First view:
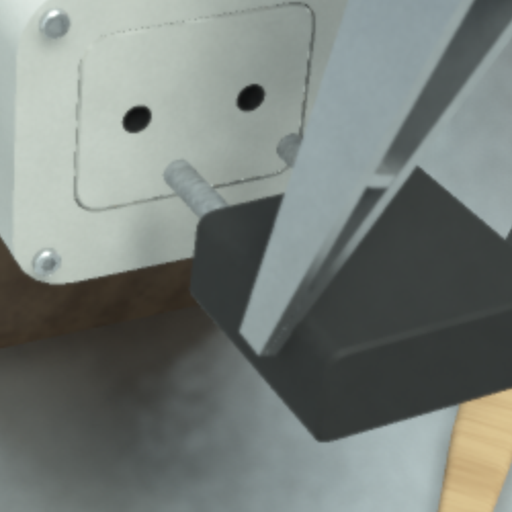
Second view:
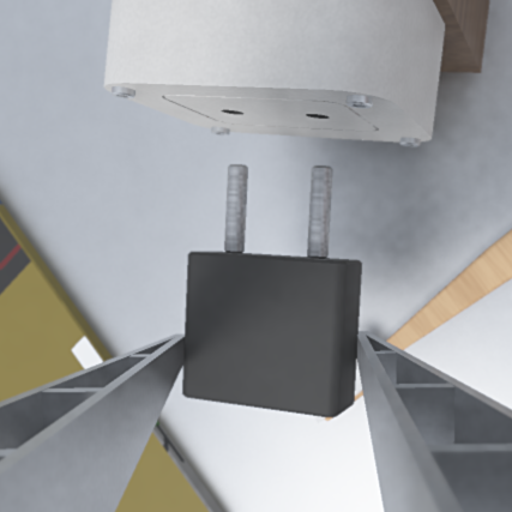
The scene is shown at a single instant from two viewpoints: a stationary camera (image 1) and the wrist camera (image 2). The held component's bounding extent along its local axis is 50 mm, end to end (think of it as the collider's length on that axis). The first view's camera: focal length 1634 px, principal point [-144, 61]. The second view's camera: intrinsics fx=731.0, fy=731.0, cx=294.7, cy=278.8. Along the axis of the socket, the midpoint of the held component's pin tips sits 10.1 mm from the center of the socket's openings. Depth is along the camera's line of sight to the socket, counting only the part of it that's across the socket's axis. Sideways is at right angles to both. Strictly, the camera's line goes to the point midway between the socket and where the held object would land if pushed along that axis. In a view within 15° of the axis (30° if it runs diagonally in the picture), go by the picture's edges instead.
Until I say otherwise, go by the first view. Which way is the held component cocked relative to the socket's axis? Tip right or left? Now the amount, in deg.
Left, 1°
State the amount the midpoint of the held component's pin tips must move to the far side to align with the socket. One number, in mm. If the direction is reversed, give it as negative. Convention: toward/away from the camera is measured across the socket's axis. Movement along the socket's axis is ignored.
-3.0
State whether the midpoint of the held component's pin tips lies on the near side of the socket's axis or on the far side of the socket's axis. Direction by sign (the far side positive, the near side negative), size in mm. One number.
+3.0
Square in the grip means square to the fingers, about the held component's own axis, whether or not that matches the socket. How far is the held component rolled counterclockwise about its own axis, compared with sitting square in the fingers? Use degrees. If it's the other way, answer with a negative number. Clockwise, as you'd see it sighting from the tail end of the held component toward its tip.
+19
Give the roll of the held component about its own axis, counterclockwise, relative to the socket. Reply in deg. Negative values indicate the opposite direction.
0
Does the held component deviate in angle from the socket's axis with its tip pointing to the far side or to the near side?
Near side
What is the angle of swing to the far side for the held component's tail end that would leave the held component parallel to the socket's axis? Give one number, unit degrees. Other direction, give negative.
-3
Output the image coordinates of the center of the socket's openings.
[194, 108]
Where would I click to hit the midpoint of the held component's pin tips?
[231, 157]
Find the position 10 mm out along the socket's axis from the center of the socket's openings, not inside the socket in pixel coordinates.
[225, 141]
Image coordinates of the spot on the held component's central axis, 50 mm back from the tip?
[445, 368]
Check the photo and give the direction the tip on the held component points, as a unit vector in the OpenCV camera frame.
[-0.34, -0.47, 0.81]
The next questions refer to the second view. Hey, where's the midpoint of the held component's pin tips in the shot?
[279, 165]
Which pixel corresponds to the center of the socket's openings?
[274, 114]
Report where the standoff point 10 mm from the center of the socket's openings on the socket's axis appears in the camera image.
[268, 162]
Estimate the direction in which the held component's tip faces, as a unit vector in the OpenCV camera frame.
[0.05, -1.00, -0.06]
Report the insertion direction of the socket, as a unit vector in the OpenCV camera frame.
[0.11, -0.99, -0.05]
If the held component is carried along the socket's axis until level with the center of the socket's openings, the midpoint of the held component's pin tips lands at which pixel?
[284, 117]
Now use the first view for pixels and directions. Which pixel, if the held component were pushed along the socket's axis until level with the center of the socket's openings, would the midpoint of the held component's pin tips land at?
[200, 123]
